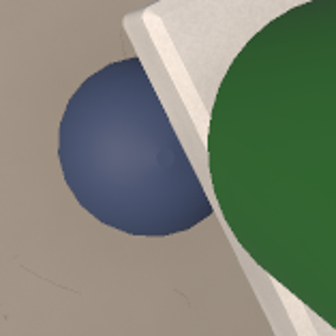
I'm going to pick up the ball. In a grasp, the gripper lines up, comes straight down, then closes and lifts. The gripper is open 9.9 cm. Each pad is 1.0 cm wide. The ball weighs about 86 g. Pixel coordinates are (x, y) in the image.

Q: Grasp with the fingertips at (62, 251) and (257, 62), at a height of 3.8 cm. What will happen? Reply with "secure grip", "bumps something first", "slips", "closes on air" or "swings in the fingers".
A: secure grip
